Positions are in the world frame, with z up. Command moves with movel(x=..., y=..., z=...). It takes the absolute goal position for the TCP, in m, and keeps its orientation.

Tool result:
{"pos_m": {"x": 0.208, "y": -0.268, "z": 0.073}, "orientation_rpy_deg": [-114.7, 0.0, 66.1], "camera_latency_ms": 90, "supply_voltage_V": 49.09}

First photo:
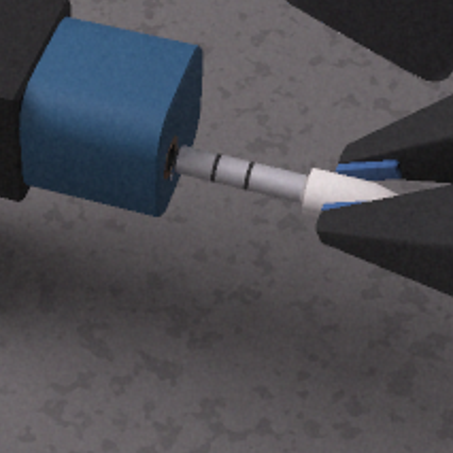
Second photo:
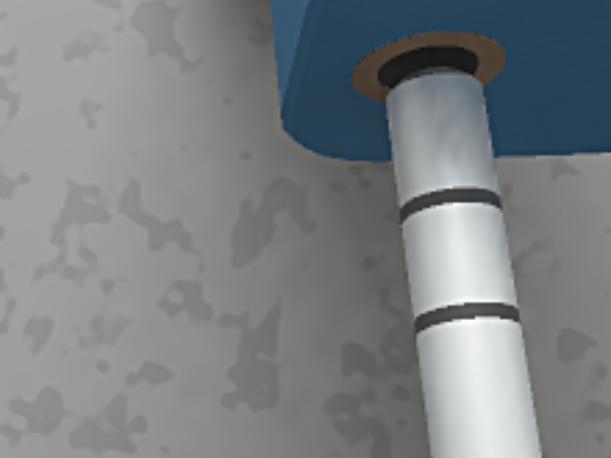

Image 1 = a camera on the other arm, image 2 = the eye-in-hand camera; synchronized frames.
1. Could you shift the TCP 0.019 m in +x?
movel(x=0.227, y=-0.268, z=0.073)
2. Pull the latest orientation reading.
[-114.7, 0.0, 66.1]
